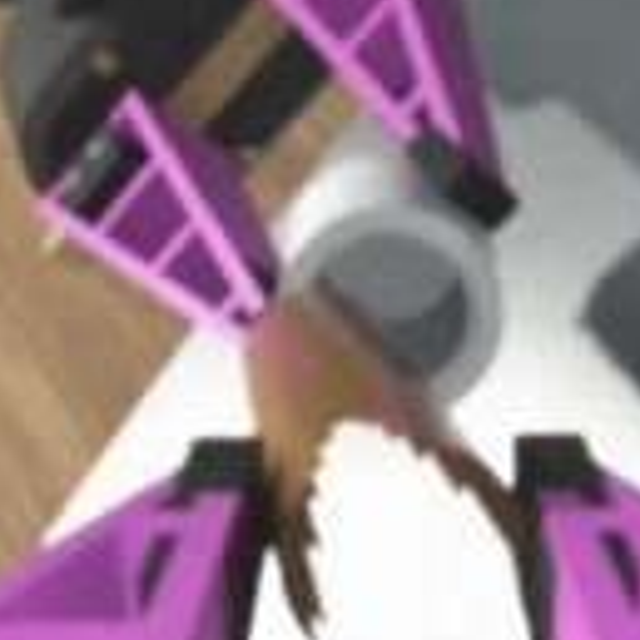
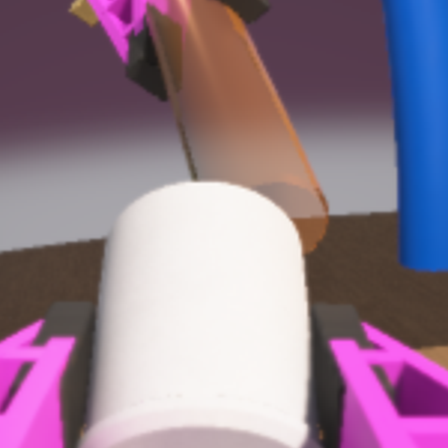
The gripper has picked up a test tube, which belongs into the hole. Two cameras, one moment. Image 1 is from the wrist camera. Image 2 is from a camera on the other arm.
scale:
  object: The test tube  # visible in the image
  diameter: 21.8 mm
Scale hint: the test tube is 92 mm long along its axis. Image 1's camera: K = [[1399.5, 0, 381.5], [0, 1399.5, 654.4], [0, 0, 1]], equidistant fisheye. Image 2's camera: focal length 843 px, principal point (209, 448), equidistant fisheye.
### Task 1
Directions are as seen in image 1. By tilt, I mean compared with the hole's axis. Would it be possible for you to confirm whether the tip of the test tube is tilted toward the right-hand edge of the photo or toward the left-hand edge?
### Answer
It is tilted toward the left-hand edge.

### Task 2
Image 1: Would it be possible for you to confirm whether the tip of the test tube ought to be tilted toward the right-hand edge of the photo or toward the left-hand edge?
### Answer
It ought to be tilted toward the right-hand edge.

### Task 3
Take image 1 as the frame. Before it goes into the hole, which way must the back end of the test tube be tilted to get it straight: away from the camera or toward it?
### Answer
The back end must be tilted 7° away from the camera.

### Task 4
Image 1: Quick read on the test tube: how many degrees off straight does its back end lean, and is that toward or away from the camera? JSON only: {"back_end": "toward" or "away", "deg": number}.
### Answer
{"back_end": "toward", "deg": 7}

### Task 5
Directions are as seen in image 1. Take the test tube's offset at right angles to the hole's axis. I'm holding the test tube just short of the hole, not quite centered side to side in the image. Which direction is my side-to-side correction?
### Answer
Rightward.

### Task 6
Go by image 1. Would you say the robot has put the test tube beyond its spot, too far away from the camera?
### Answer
Yes

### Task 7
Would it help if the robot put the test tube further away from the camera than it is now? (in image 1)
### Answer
No

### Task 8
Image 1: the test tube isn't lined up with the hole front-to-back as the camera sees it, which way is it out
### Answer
back, away from the camera
